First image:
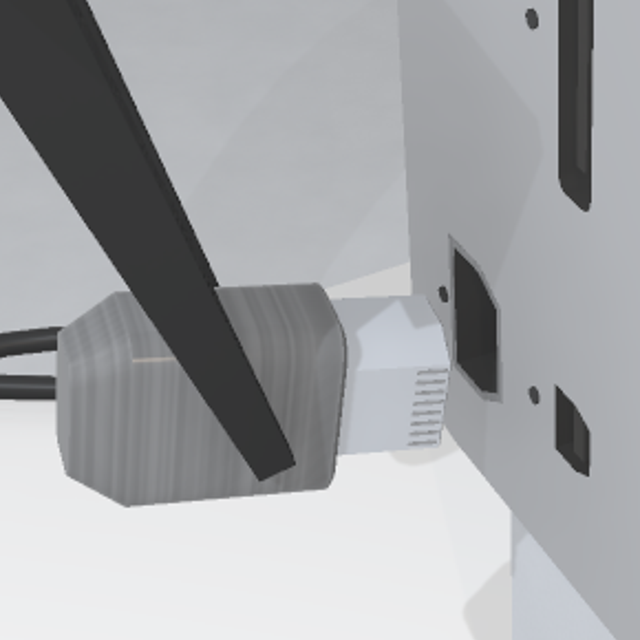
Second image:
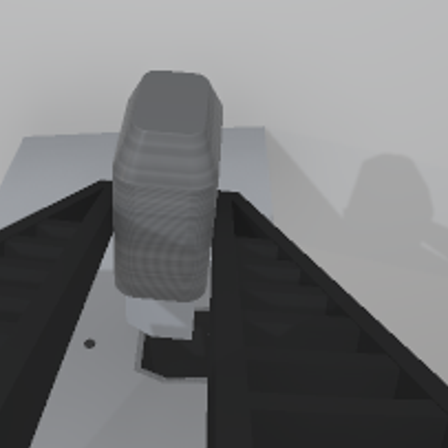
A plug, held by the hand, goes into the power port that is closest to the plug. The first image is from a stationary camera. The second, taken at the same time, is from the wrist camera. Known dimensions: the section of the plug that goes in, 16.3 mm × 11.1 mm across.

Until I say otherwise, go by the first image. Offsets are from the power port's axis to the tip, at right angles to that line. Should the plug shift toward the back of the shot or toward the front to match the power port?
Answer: Toward the front

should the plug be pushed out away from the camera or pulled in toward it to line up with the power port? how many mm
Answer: pulled in toward the camera, 0.7 mm

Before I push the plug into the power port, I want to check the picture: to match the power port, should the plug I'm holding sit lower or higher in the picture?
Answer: higher

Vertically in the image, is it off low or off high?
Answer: Low

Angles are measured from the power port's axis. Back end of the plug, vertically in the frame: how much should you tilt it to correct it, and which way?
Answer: 11.8°, down

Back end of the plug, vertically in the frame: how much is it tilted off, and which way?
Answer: 11.8°, up
